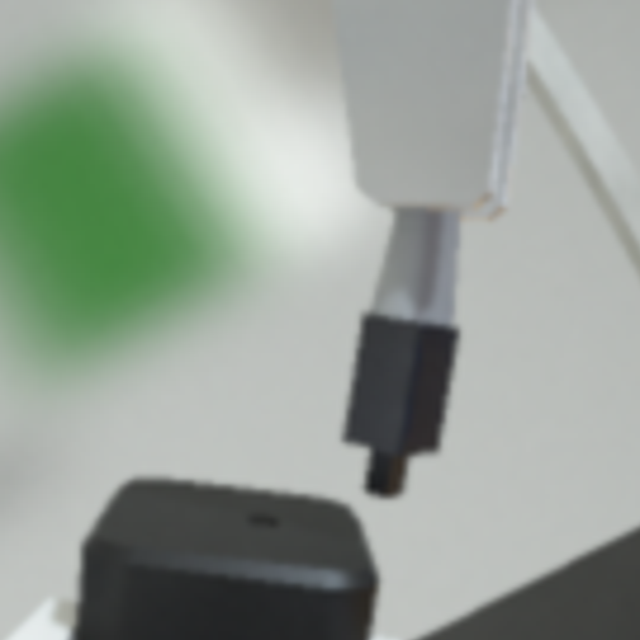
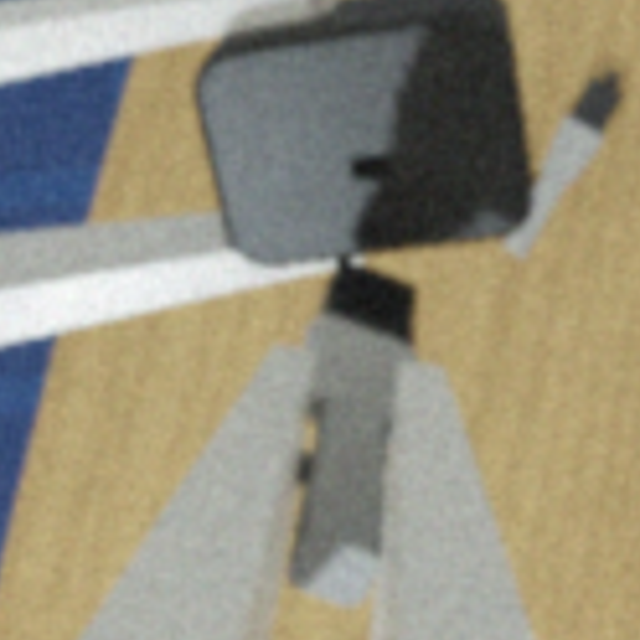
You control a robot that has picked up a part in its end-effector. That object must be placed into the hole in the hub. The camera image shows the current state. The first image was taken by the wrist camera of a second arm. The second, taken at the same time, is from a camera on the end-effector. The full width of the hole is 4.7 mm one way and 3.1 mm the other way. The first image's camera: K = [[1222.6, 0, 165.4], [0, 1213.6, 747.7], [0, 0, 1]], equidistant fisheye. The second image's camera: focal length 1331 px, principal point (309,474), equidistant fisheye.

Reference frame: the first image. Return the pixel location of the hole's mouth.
(262,520)
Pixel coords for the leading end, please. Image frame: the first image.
(382,495)
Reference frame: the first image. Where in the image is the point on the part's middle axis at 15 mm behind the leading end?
(406,356)
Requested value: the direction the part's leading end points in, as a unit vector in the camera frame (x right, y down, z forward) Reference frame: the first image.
[-0.13, 0.91, 0.38]
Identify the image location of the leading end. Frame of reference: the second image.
(370,277)
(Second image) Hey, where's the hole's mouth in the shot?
(370,167)
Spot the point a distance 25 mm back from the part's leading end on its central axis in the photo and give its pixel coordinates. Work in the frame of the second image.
(357,378)
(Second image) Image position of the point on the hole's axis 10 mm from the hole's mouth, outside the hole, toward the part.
(364,196)
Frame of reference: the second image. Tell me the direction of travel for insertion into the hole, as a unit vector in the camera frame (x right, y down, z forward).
[0.12, -0.52, 0.84]
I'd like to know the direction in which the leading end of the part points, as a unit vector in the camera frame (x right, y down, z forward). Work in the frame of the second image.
[0.09, -0.55, 0.83]
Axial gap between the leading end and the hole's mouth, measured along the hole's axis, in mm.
4.7 mm
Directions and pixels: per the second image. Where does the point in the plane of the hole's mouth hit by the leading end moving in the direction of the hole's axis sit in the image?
(373,262)
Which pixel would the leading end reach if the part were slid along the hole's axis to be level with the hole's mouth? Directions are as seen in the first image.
(376,538)
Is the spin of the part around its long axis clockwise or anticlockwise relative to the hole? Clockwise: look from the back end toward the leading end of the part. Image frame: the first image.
clockwise
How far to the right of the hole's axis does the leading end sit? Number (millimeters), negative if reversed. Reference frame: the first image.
+12.2
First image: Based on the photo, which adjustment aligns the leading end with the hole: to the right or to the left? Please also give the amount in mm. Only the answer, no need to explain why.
left, 12.2 mm
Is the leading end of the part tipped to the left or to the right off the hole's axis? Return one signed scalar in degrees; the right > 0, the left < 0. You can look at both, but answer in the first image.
-1.5
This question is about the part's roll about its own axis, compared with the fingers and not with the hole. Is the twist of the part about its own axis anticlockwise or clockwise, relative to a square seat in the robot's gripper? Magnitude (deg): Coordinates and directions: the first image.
Can't tell exactly from this view: probably between 41.0 degrees clockwise and 7.0 degrees clockwise. A closer look or another angle would help.
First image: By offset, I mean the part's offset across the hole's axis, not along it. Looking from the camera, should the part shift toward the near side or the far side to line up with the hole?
Far side
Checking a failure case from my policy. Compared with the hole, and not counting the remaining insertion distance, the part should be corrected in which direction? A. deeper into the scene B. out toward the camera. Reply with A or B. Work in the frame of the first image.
A
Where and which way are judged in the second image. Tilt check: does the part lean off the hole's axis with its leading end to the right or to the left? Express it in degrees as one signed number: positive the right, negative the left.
-1.5
